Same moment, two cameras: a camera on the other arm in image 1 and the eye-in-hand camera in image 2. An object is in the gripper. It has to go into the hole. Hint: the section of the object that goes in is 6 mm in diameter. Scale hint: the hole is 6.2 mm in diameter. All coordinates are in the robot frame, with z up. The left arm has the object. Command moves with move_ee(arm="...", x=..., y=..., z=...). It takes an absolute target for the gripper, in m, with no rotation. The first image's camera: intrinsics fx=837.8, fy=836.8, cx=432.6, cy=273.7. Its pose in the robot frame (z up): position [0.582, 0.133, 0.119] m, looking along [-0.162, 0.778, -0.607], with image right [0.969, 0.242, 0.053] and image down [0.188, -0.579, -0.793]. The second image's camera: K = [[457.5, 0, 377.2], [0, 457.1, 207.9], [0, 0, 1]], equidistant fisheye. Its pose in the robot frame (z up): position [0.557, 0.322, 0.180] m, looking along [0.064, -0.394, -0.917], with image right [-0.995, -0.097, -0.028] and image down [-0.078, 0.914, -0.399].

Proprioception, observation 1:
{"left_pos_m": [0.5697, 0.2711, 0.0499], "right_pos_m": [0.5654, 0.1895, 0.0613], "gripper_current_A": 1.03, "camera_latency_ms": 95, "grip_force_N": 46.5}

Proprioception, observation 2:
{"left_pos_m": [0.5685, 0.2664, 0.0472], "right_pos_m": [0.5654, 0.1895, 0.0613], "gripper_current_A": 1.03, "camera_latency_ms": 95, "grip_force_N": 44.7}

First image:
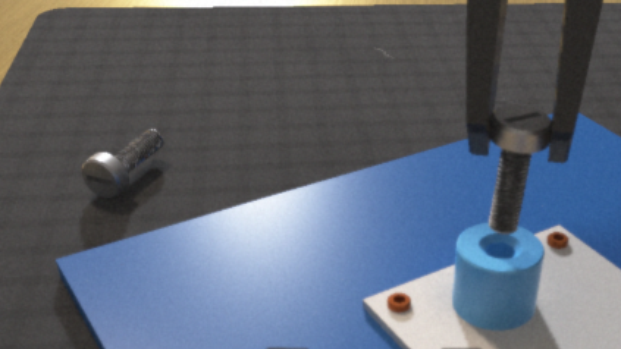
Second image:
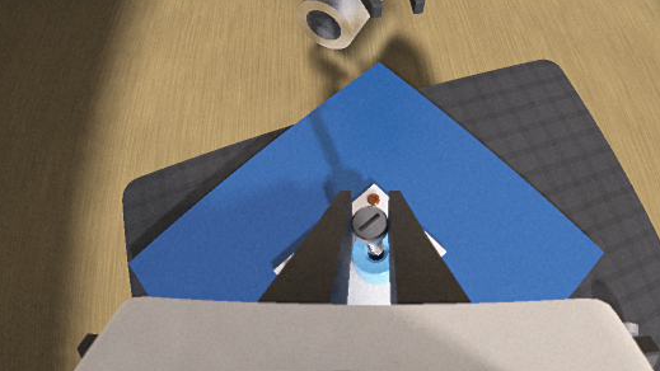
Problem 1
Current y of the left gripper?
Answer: 0.2664

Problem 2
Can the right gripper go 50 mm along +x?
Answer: move_ee(arm="right", x=0.6154, y=0.1895, z=0.0613)
